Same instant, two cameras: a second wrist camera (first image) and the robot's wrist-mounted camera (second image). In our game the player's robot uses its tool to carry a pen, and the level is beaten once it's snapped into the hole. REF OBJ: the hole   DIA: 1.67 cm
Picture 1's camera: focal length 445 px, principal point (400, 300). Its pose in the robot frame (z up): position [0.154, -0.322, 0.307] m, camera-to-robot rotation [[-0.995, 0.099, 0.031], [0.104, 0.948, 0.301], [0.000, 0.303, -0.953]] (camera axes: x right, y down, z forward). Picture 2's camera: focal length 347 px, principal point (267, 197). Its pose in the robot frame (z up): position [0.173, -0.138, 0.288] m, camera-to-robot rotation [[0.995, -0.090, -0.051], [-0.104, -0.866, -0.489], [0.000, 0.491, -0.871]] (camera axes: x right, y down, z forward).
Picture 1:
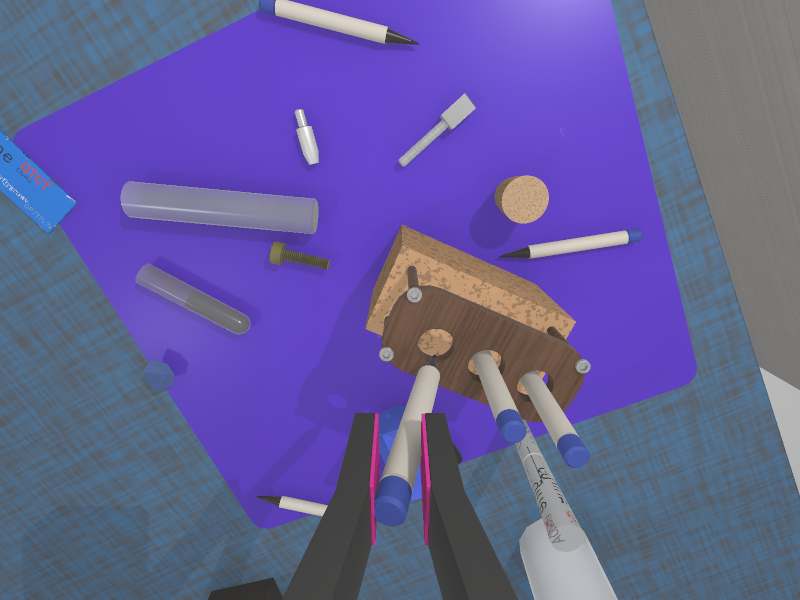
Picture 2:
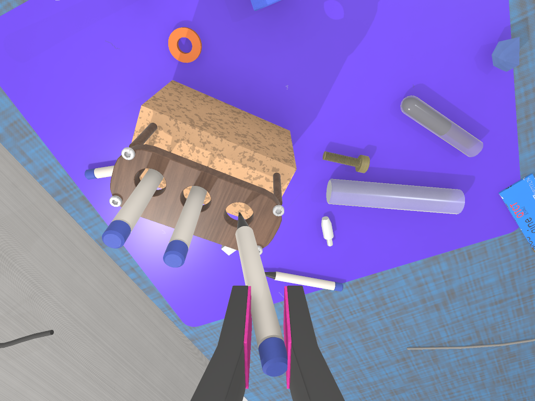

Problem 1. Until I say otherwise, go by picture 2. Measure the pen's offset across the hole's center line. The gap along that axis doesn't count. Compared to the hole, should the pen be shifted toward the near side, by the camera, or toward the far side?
Toward the far side, 3 mm.
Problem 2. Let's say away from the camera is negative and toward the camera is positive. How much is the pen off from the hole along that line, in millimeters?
+3 mm
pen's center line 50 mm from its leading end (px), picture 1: (417, 415)
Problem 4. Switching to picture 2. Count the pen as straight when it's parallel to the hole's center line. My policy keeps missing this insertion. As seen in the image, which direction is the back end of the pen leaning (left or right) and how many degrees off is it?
Right, 11 degrees
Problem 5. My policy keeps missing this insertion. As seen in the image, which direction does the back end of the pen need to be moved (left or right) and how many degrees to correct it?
Left, 11 degrees
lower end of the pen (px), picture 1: (434, 355)
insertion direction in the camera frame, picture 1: [0.00, -0.30, 0.95]
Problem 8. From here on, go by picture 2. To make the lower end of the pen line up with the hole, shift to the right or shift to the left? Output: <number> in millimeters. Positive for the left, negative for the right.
0
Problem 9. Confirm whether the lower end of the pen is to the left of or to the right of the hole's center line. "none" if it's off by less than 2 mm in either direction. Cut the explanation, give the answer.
none
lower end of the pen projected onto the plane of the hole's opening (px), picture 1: (434, 352)
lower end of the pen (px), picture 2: (239, 212)
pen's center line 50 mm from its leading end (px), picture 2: (254, 273)
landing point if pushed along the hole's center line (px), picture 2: (239, 210)
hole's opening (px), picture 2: (238, 215)
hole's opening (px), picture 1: (436, 346)
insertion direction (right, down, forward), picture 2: [0.00, -0.49, 0.87]
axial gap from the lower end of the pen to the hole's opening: 3 mm
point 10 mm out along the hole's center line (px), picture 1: (437, 355)
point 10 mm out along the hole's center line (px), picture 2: (237, 225)
